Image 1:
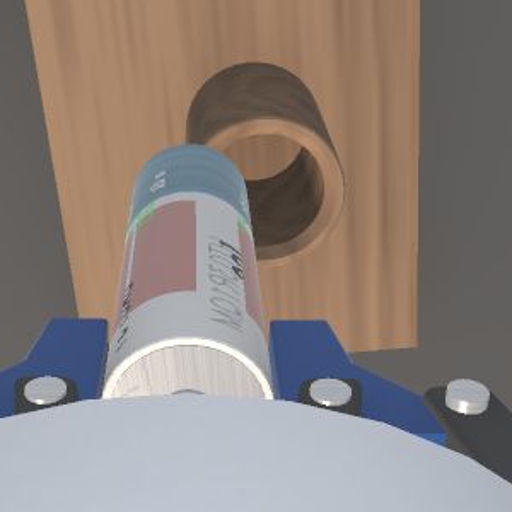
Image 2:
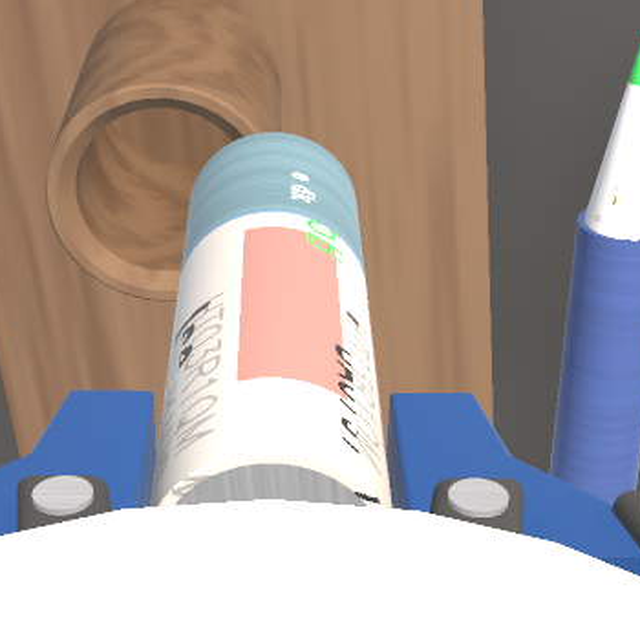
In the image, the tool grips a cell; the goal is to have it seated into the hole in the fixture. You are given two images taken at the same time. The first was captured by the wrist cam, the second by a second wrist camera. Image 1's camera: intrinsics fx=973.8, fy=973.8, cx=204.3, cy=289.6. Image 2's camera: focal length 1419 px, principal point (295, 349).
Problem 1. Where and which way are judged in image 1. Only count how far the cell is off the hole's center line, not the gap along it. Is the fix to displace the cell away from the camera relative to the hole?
Yes
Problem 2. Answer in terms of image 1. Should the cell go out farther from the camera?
Yes
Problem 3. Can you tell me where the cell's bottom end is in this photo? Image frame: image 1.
(189, 198)
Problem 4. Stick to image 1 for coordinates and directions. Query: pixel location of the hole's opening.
(265, 195)
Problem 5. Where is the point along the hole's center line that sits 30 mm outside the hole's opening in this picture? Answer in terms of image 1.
(277, 264)
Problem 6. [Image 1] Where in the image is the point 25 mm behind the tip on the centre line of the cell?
(189, 255)
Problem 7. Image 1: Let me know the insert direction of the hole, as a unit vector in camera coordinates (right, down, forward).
[-0.01, -0.45, 0.89]
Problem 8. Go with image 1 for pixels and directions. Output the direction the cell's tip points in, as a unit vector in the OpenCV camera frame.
[-0.01, -0.45, 0.89]
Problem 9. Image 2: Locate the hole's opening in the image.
(163, 198)
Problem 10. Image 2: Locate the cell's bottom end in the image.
(273, 209)
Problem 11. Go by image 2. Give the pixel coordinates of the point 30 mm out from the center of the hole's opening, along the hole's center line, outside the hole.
(143, 310)
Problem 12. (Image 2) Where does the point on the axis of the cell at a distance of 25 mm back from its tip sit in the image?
(272, 303)
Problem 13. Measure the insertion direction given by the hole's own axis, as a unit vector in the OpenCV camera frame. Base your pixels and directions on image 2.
[-0.01, -0.50, 0.87]
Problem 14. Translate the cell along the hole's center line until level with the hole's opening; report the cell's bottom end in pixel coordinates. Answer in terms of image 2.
(273, 201)
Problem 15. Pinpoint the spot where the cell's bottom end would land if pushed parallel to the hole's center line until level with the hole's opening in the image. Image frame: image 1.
(189, 192)
